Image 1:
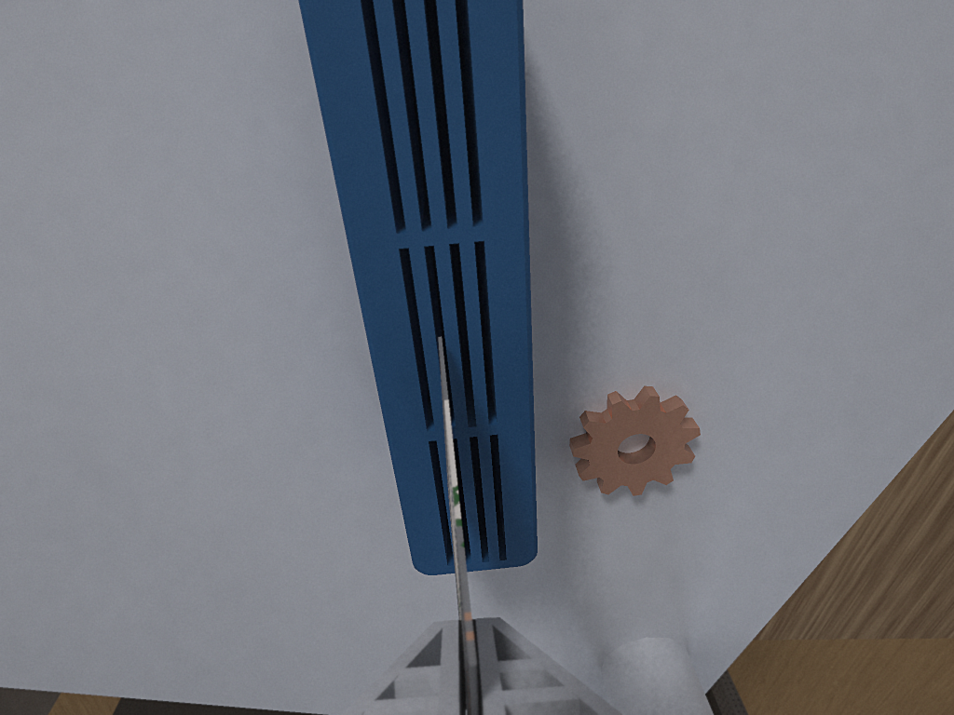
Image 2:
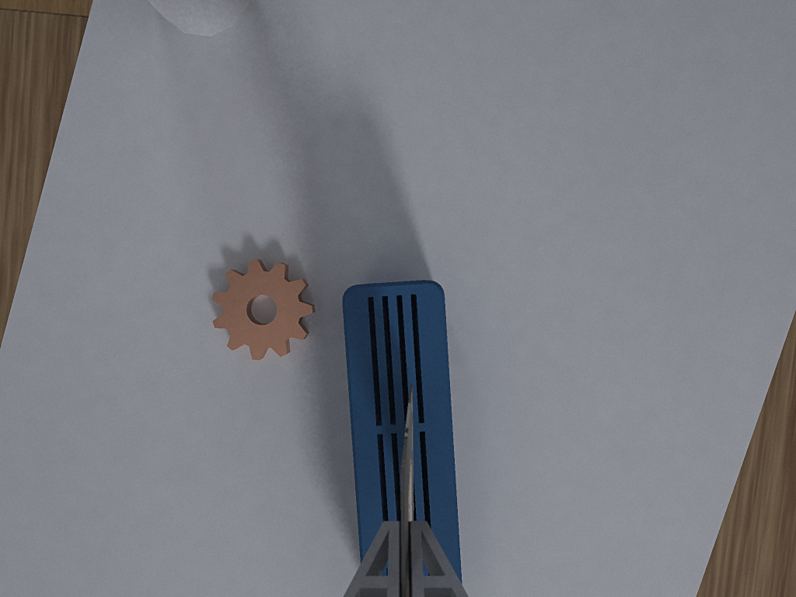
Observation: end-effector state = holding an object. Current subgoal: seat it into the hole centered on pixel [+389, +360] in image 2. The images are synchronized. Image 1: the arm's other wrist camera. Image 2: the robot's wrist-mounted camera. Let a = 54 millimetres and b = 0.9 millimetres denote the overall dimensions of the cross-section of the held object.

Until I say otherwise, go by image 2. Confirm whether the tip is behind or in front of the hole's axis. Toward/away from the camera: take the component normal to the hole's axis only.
behind
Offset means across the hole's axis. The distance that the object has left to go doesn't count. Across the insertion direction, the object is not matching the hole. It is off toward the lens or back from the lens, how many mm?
Back from the lens, 35.9 mm.
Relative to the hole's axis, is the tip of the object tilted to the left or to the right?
right
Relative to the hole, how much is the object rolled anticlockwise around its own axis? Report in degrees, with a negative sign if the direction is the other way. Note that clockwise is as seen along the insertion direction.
-3
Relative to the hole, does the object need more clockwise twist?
No.
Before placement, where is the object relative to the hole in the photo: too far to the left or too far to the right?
It's too far to the right.
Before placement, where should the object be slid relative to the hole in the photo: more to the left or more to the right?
It should be slid more to the left.
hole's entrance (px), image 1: [480, 504]
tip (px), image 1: [445, 420]
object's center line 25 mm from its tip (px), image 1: [450, 481]
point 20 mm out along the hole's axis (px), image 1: [484, 555]
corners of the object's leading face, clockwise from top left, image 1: [438, 341], [441, 341], [450, 488], [447, 488]
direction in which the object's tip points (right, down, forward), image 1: [-0.11, -0.49, 0.87]
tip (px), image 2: [412, 446]
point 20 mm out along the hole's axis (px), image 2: [387, 370]
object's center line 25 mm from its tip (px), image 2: [410, 472]
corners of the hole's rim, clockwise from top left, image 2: [381, 296], [387, 295], [396, 424], [390, 425]
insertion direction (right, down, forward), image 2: [0.01, -0.04, 1.00]
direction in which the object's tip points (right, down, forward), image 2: [0.05, -0.05, 1.00]
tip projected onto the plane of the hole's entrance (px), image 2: [412, 444]
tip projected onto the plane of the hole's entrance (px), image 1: [445, 415]
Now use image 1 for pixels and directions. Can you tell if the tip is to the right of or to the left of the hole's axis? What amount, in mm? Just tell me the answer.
9.0 mm left
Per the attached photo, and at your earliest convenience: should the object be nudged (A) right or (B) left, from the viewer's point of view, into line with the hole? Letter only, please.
A
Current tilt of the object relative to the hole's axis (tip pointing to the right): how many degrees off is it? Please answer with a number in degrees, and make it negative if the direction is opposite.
-2
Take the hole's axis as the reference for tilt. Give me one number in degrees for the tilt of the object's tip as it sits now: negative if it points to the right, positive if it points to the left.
+2°
